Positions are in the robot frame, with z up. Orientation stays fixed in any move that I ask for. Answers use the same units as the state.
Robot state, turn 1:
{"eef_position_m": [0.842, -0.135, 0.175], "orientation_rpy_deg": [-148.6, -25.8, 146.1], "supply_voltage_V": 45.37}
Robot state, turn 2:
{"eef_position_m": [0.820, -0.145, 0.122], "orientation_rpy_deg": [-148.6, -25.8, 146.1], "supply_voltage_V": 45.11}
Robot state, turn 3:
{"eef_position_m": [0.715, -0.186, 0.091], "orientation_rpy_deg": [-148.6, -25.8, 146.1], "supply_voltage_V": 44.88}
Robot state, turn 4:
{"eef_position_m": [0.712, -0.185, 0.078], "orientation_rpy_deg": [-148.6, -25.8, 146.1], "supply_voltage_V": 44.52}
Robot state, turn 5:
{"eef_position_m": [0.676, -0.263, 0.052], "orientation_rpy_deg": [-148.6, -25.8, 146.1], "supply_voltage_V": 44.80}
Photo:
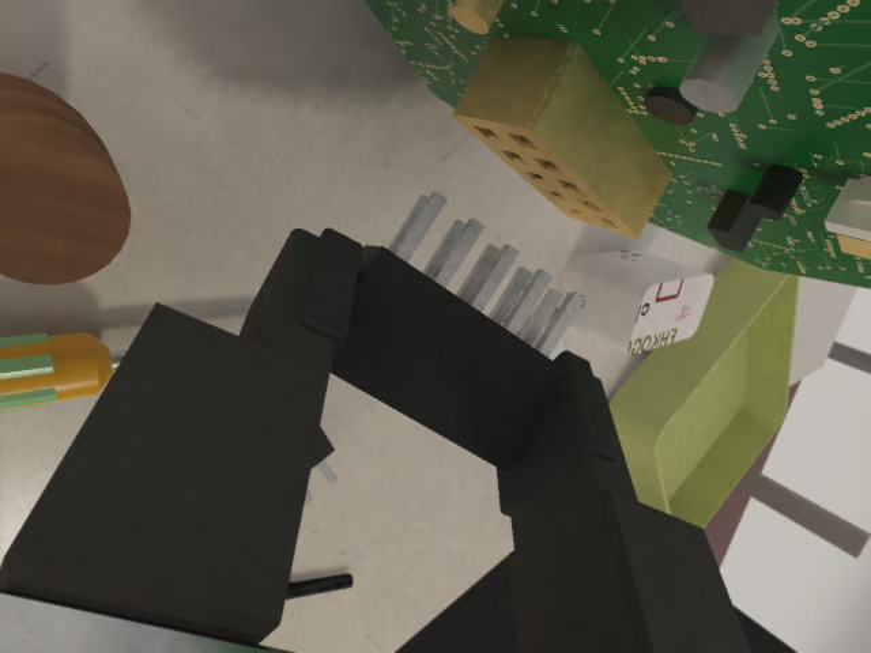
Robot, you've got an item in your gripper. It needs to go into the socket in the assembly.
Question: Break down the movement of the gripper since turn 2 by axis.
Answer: [-0.144, -0.118, -0.070]
